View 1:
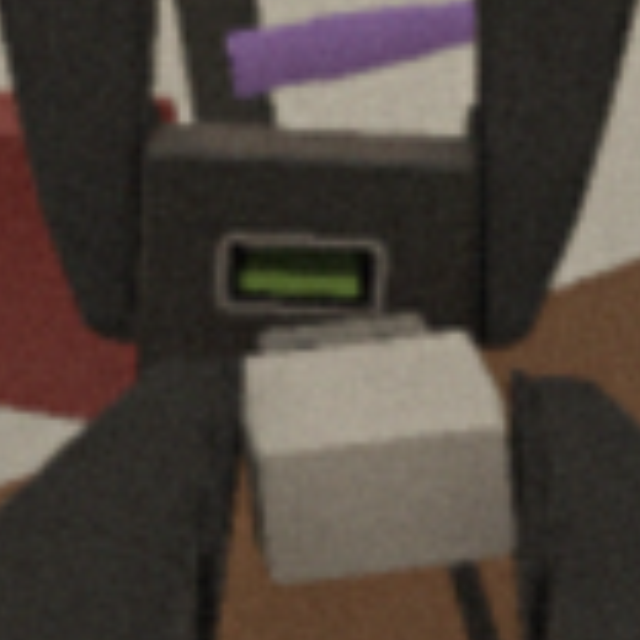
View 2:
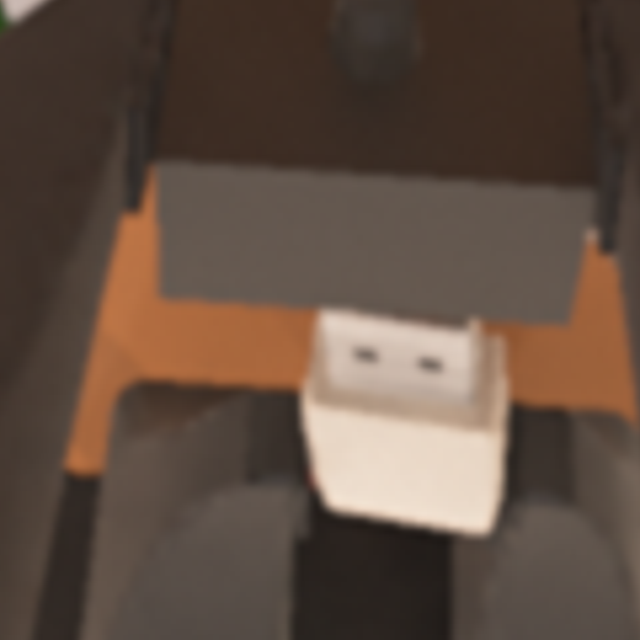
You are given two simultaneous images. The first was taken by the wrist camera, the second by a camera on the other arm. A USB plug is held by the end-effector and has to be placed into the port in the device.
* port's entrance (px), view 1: [300, 275]
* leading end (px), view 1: [342, 351]
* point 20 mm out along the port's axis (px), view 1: [290, 337]
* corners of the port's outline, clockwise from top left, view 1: [226, 240], [378, 247], [375, 310], [223, 303]
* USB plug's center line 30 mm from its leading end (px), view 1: [387, 504]
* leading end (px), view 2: [398, 294]
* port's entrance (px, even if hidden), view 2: [361, 184]
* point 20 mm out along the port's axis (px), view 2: [348, 333]
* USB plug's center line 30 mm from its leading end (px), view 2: [413, 472]
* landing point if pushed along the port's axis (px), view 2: [413, 166]
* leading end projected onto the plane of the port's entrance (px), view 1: [345, 298]
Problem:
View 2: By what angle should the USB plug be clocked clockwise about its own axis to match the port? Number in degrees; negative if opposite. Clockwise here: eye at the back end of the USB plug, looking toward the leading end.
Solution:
7.8
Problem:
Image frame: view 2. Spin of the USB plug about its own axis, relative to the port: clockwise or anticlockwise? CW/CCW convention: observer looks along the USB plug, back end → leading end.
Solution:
anticlockwise
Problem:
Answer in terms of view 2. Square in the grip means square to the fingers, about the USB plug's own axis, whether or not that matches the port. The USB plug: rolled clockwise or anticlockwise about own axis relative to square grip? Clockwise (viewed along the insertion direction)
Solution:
anticlockwise
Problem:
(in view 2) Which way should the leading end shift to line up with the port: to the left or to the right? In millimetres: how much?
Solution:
left, 3.7 mm
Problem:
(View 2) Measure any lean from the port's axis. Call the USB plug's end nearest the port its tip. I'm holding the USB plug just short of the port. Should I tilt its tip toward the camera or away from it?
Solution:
Away from the camera.
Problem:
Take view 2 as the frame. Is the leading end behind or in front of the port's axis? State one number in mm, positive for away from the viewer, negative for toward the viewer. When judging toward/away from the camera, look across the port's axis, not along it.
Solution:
2.0
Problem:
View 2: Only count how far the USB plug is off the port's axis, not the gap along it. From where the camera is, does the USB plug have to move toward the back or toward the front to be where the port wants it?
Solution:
front
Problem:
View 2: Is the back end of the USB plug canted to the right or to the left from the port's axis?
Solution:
right
